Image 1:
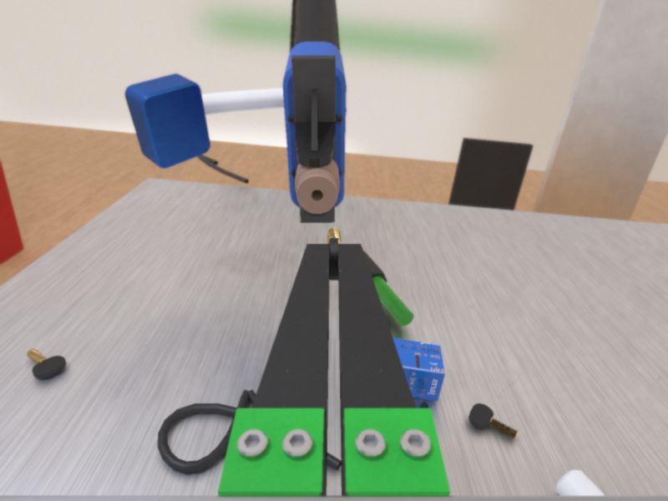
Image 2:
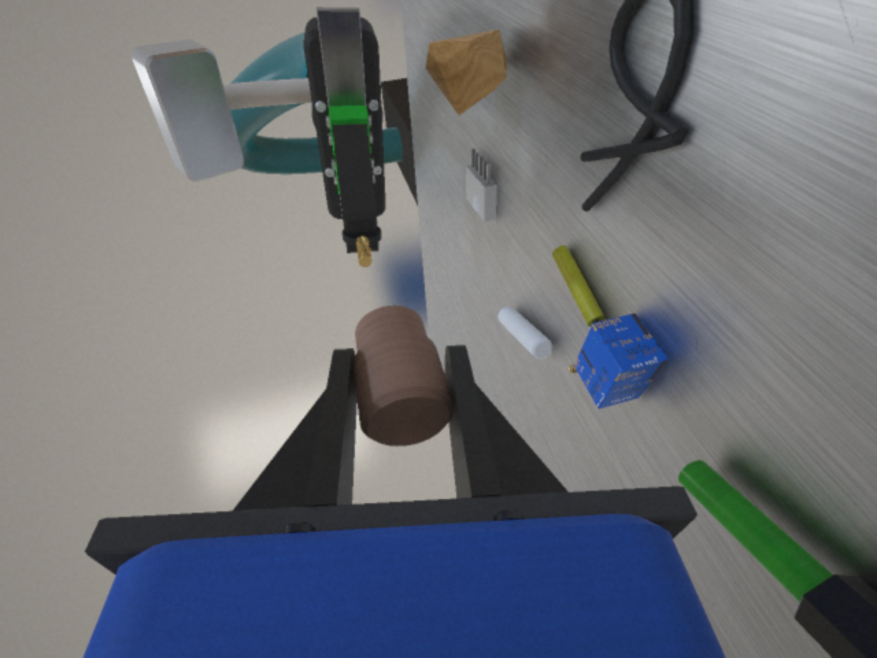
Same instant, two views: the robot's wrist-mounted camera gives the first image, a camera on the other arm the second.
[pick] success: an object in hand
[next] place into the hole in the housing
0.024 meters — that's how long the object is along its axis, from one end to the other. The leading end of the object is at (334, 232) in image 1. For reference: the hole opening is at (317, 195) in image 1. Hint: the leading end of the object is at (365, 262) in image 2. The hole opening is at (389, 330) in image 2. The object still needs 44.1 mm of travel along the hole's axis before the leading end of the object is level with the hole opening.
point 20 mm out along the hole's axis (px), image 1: (316, 213)
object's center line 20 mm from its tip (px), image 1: (334, 262)
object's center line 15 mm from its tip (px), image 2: (362, 238)
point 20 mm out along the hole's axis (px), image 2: (380, 287)
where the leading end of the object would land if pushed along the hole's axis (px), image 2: (381, 348)
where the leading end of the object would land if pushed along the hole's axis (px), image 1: (331, 189)

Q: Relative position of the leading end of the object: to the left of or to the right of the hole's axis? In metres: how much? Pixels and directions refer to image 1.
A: right, 0.0068 m

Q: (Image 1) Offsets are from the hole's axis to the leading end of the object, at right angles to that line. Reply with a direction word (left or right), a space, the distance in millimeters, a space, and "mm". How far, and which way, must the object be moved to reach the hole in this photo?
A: left 6.8 mm

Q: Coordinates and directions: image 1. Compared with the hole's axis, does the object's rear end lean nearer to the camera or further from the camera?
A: further

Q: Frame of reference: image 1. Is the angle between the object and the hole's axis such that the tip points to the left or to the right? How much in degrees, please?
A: right, 2°

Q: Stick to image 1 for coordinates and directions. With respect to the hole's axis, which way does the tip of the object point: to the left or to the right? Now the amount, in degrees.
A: right, 2°

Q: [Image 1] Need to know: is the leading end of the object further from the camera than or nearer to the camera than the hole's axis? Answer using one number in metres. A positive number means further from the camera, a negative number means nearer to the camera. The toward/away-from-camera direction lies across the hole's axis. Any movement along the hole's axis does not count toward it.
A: -0.0028

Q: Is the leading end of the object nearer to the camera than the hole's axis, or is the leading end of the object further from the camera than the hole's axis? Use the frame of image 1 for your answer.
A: nearer

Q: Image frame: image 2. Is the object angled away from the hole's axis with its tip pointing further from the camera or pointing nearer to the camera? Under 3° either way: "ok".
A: ok

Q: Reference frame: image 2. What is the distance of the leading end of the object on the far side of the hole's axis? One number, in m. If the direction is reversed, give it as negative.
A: 0.0065

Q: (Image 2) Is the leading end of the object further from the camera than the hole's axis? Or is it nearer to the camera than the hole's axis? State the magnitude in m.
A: further, 0.0065 m
